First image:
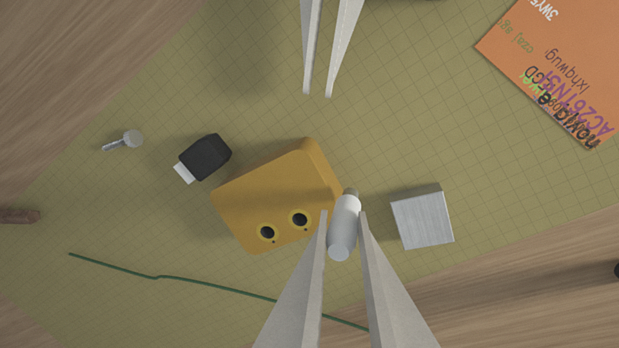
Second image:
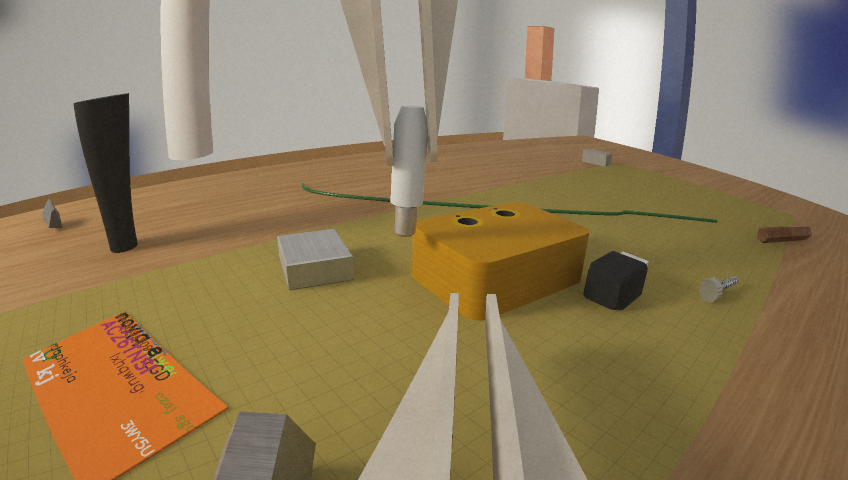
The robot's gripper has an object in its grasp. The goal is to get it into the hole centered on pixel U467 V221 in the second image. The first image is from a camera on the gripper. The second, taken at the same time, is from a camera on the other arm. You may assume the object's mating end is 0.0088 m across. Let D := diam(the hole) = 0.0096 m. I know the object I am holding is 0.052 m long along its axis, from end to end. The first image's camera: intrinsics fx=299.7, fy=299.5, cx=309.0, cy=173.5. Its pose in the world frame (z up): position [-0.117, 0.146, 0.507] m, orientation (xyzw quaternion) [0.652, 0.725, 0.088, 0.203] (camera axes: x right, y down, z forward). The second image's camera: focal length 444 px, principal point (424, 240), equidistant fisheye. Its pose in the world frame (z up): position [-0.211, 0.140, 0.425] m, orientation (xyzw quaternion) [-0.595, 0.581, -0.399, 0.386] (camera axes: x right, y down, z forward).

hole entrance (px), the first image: (299, 219)
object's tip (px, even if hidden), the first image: (350, 193)
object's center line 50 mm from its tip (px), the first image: (339, 248)
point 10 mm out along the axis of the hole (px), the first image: (296, 228)
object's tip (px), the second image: (405, 234)
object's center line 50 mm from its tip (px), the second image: (412, 112)
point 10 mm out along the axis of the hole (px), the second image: (469, 200)
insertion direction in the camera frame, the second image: [-0.03, 0.92, 0.38]
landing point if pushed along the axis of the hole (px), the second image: (404, 239)
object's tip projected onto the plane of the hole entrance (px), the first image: (350, 191)

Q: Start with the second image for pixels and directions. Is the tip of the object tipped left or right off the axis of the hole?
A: left

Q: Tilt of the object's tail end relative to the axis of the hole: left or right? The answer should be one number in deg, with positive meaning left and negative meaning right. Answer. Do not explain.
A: -2

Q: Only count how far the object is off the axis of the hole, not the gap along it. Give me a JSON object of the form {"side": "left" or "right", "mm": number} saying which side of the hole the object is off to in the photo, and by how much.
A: {"side": "left", "mm": 27}

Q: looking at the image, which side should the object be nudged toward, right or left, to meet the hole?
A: right

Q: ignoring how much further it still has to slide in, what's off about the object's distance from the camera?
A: it's too close

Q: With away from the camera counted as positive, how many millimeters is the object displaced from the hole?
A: -25 mm

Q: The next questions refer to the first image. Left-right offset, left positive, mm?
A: -24 mm

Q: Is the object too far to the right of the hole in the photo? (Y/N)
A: Y

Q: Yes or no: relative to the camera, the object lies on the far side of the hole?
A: No

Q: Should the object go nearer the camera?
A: No
